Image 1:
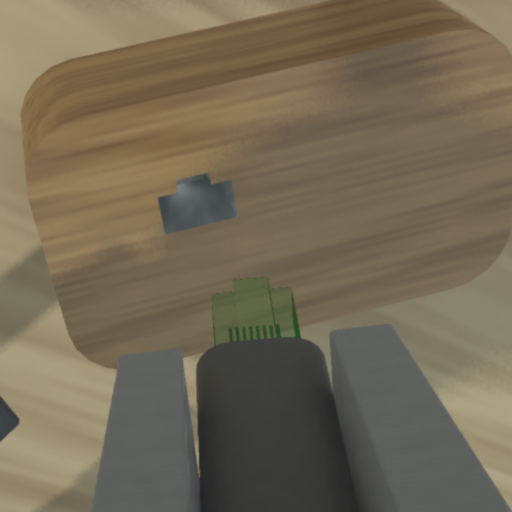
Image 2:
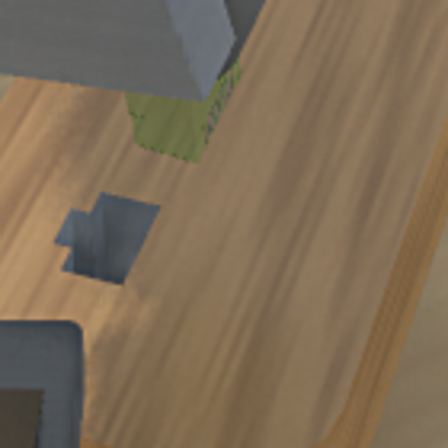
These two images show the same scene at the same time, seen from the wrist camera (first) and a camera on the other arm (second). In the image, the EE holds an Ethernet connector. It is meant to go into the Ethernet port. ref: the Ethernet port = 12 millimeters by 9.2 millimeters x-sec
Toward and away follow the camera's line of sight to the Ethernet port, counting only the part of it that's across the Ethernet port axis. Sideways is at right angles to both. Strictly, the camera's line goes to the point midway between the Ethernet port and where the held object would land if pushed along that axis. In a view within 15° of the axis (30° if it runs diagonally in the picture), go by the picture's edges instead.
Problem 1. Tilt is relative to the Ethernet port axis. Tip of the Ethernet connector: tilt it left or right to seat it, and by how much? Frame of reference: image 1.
Left by 11°
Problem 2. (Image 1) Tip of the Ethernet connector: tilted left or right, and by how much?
Right by 11°
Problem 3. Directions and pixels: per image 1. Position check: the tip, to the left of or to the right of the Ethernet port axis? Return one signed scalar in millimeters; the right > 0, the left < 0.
1
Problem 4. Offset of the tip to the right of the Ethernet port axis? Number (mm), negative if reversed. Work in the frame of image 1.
1
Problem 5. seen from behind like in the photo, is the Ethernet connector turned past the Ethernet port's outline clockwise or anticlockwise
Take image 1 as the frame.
clockwise
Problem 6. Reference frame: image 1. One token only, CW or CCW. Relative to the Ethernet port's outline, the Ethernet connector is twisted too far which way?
CW
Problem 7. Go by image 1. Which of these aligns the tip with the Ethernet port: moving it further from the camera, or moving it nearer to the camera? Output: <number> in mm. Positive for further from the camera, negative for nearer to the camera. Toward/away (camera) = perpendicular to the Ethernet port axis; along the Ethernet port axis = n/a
-9
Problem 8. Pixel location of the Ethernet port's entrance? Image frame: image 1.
(198, 207)
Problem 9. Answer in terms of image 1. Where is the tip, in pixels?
(252, 306)
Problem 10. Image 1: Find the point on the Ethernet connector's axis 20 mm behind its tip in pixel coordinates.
(264, 405)
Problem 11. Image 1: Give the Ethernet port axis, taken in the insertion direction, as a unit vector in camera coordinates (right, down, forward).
[-0.19, -0.50, 0.85]
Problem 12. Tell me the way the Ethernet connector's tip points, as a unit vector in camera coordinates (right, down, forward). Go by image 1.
[-0.01, -0.55, 0.84]
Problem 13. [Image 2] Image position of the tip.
(189, 110)
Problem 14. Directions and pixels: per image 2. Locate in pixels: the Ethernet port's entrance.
(111, 237)
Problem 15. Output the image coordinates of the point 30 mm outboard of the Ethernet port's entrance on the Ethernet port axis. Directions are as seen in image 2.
(94, 21)
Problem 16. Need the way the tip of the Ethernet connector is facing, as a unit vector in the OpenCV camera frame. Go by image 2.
[0.09, 0.59, 0.81]
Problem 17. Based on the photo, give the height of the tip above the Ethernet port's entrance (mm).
18
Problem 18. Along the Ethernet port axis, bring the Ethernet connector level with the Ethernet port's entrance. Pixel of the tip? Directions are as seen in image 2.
(193, 233)
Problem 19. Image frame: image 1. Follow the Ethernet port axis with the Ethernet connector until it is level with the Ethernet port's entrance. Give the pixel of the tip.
(224, 244)
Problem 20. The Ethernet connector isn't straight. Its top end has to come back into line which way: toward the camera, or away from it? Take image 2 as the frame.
away
